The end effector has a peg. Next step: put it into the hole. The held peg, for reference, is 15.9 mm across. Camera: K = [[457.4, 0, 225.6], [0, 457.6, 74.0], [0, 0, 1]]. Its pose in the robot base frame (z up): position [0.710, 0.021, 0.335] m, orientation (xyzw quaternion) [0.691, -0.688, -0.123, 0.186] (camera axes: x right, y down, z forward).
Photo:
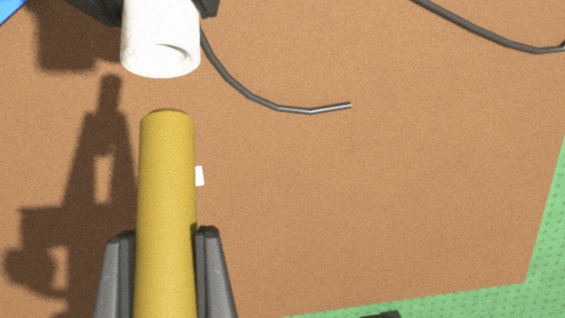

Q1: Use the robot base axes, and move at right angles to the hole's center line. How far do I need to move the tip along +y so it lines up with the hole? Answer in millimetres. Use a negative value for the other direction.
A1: +2.5
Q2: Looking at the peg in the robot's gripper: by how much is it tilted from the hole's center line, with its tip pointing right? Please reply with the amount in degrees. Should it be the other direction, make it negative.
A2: 0
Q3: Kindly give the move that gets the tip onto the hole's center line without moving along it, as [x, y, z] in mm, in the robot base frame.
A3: [-3.4, 2.5, -2.7]
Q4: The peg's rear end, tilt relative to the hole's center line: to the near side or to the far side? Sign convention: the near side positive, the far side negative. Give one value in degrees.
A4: +3
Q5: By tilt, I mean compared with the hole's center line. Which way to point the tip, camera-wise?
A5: Toward the camera.
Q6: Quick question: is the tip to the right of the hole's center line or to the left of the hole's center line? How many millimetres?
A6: right, 2.3 mm
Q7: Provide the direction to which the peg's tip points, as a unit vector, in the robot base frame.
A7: [0.56, 0.00, -0.83]
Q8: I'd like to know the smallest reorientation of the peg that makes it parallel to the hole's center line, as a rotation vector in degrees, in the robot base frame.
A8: [0, -3, 0]
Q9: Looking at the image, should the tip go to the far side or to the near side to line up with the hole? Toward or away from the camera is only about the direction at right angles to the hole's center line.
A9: far side
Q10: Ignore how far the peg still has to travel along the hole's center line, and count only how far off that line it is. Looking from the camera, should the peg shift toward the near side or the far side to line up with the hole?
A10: Far side
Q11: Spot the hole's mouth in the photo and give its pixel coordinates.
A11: [160, 60]
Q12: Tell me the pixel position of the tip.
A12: [167, 116]
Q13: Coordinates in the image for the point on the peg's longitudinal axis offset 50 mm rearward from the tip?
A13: [165, 306]
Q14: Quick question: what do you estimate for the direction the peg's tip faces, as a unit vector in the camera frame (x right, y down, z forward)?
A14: [-0.06, -0.86, 0.51]
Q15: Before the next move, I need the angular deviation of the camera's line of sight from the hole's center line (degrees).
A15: 61°
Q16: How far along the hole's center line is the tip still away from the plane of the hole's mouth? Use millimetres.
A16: 21.4 mm
